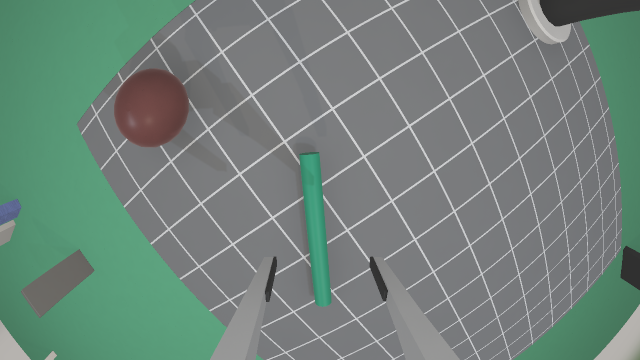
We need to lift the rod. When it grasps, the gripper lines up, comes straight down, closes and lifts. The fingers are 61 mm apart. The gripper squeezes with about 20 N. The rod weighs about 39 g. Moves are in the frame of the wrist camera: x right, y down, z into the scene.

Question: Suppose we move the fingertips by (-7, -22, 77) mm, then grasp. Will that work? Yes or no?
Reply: No

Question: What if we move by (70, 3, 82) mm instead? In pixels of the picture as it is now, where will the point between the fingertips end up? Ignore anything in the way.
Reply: (394, 237)

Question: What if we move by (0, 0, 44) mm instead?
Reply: (322, 245)

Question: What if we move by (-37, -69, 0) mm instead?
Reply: (266, 155)

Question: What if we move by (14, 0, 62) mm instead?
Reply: (338, 240)

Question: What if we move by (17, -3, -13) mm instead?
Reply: (352, 262)

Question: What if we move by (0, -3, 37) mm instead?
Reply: (323, 243)

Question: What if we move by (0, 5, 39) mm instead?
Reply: (323, 253)

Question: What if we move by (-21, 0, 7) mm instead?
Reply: (293, 258)
